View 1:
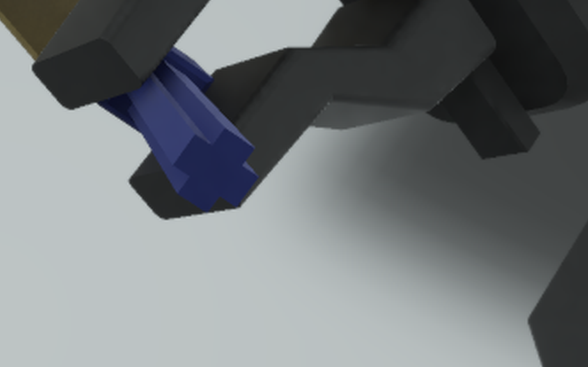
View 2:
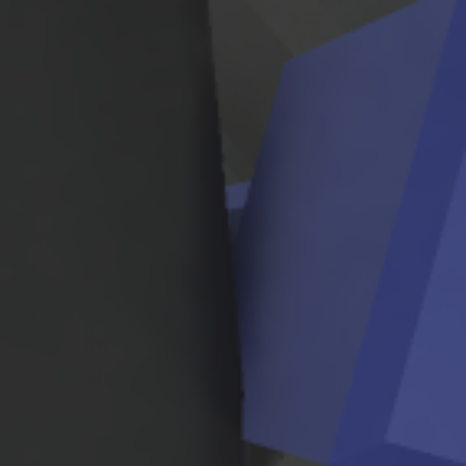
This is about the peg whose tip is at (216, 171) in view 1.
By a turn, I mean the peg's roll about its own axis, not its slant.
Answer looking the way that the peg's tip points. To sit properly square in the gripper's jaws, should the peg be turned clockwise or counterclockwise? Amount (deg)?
16 deg counterclockwise
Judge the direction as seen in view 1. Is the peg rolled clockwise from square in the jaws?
No
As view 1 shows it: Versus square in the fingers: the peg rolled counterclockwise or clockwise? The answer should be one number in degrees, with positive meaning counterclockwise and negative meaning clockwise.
16
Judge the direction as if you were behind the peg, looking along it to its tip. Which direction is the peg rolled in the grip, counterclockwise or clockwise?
Clockwise
